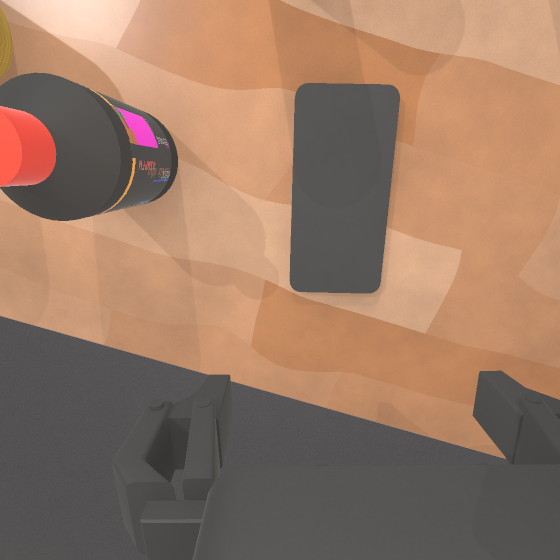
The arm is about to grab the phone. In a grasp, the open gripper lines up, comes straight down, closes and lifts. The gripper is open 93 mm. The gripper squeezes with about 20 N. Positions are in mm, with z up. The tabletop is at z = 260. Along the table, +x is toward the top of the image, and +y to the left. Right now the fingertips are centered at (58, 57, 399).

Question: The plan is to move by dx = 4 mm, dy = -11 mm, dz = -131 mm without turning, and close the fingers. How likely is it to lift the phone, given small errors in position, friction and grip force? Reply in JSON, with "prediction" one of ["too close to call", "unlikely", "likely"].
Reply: {"prediction": "too close to call"}

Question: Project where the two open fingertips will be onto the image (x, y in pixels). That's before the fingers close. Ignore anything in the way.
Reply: (271, 284) and (399, 282)

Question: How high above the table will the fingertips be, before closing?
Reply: 8 mm
